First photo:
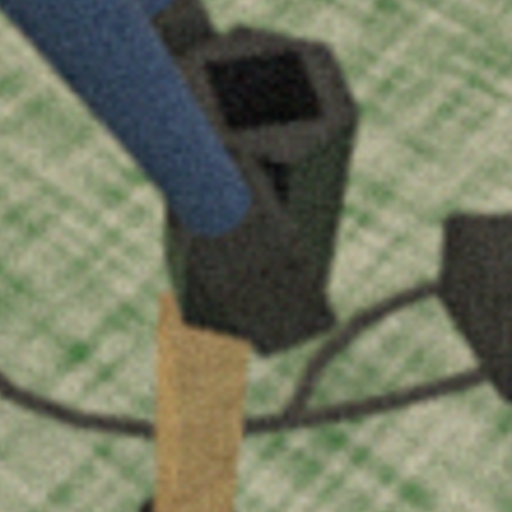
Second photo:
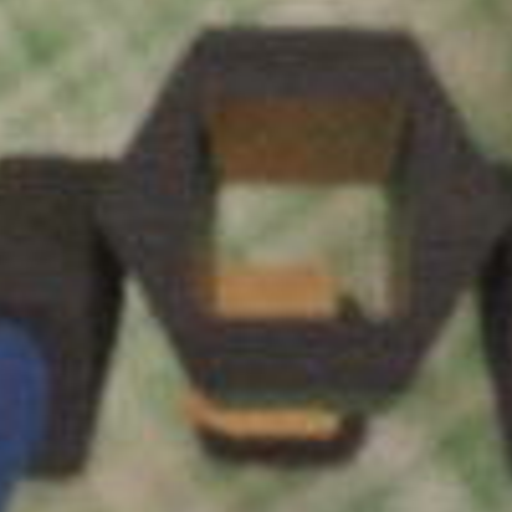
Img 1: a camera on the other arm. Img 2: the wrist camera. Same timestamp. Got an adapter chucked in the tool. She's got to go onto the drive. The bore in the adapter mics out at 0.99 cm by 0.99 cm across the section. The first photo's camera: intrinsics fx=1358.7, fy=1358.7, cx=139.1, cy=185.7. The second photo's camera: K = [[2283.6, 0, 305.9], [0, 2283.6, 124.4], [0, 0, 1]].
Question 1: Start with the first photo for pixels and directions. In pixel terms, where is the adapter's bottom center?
(243, 280)
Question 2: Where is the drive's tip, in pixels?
(203, 316)
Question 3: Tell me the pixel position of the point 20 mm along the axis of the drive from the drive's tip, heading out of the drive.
(209, 208)
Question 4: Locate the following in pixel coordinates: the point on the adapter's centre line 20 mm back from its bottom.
(255, 163)
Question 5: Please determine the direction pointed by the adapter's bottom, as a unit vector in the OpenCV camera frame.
[0.00, 0.65, 0.76]
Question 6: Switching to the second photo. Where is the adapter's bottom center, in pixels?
(301, 269)
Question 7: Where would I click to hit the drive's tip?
(260, 341)
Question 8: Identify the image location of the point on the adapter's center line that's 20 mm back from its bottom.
(302, 232)
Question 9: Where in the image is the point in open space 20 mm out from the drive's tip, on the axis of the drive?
(248, 320)
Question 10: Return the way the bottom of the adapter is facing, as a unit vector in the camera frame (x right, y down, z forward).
[0.00, 0.16, 0.99]
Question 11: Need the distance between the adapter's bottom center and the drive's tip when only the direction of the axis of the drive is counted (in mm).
10
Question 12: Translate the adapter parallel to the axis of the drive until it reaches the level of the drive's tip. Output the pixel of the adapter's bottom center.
(304, 283)
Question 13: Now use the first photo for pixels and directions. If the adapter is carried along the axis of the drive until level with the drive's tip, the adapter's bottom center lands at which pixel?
(239, 329)
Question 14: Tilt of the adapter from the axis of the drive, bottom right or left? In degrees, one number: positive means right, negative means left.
-1
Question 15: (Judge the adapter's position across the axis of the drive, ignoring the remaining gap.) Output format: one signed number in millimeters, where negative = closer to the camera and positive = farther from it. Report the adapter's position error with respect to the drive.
-1
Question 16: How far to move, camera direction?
1 mm away from the camera.
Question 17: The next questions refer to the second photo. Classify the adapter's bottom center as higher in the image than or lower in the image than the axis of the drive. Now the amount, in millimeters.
4 mm higher
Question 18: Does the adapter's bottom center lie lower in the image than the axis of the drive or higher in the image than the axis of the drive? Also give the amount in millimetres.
4 mm higher
